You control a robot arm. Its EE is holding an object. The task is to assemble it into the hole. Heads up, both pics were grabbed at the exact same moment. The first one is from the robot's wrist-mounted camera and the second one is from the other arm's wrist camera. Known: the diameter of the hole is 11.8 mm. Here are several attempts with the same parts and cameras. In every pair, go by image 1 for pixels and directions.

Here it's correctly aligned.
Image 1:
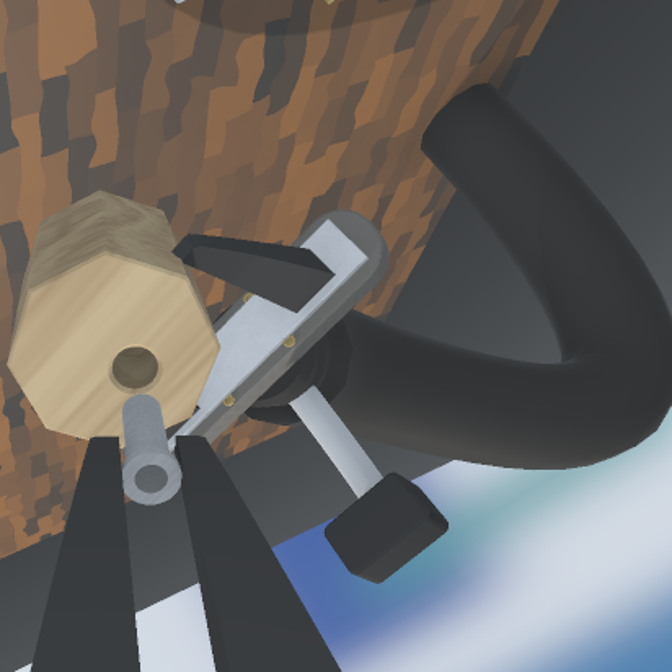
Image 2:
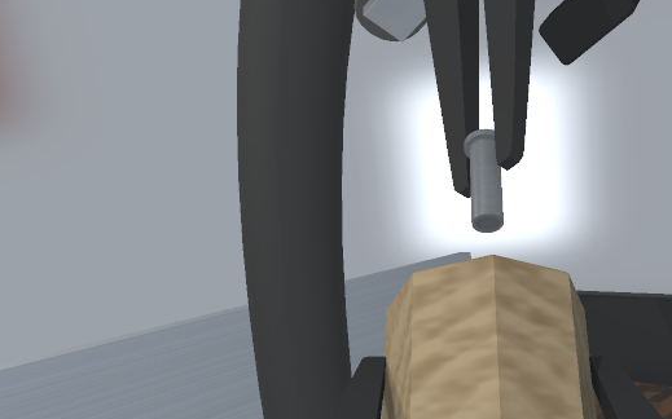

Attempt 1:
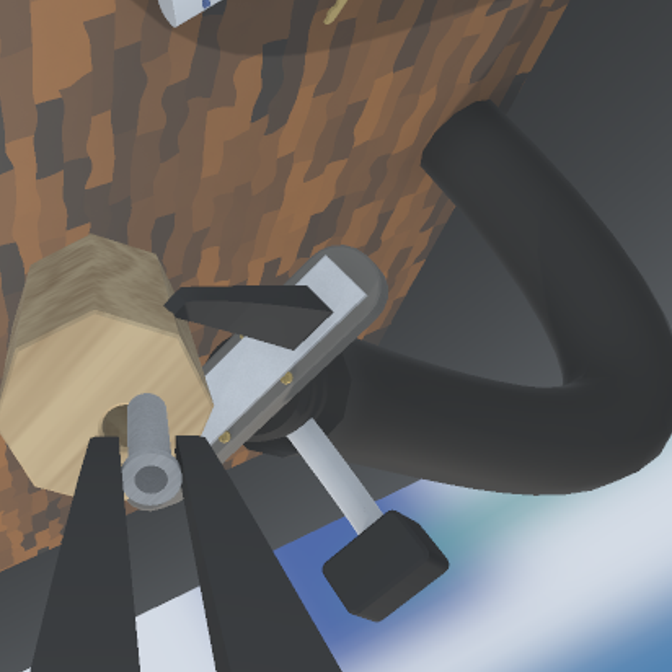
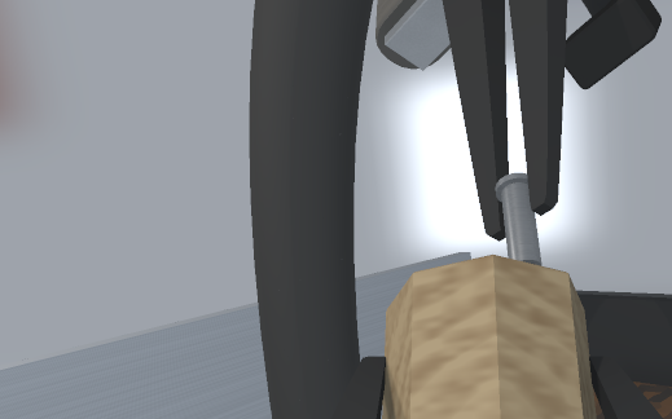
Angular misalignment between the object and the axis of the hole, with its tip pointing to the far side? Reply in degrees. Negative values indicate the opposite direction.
-1
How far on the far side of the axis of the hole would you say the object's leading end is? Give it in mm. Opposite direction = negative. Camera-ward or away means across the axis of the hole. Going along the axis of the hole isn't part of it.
-9.6
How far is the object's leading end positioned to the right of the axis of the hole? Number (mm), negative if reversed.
5.4
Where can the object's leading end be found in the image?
[146, 410]
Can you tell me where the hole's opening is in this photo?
[126, 427]
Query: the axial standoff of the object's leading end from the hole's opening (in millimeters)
10.7 mm
